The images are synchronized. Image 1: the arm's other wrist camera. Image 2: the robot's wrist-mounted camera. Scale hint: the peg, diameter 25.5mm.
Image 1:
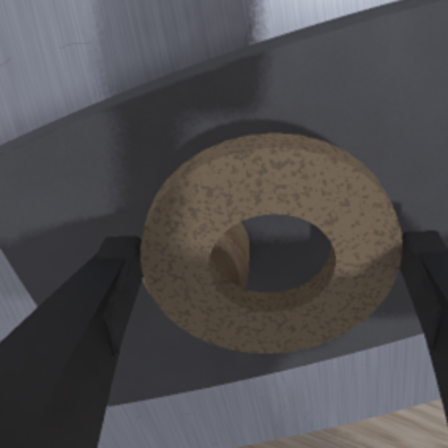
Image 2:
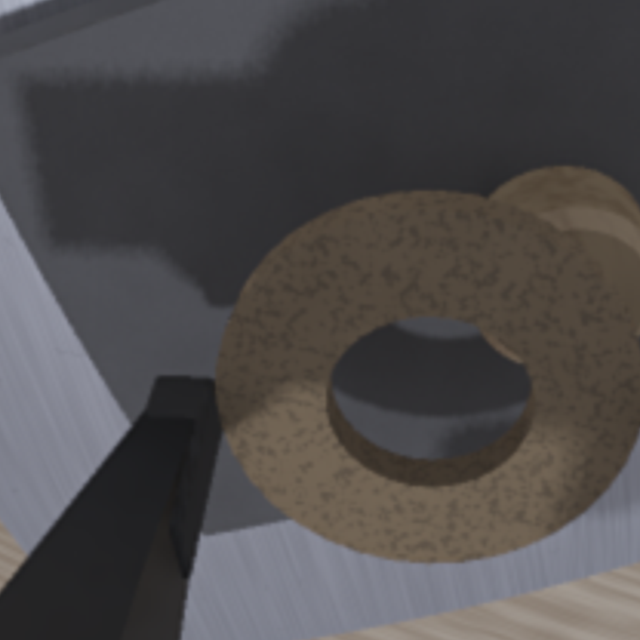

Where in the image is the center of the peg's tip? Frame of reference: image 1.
(192, 277)
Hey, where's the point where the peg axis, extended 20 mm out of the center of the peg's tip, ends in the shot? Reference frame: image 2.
(595, 398)
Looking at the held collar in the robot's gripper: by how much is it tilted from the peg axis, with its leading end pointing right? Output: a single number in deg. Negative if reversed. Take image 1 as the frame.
-3
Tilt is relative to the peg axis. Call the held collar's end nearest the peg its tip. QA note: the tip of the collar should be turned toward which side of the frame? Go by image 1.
Right
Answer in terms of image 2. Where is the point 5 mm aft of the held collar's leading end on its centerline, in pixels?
(430, 401)
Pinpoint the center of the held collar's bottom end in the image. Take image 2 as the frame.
(431, 380)
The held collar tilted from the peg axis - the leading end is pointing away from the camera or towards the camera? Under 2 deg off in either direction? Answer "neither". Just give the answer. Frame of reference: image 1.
towards
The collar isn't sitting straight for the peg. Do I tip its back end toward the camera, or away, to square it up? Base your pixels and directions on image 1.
Toward
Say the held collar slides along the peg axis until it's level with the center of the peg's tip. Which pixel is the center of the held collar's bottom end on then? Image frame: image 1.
(271, 240)
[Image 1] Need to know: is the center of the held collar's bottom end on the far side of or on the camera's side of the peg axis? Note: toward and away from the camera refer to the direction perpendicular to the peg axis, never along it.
camera's side
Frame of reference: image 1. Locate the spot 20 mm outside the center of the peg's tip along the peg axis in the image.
(180, 334)
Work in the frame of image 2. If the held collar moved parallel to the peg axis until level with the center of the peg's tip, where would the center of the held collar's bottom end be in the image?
(430, 365)
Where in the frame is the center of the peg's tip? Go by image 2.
(570, 301)
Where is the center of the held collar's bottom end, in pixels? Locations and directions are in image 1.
(271, 247)
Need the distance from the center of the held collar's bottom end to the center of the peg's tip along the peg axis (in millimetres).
3.2 mm
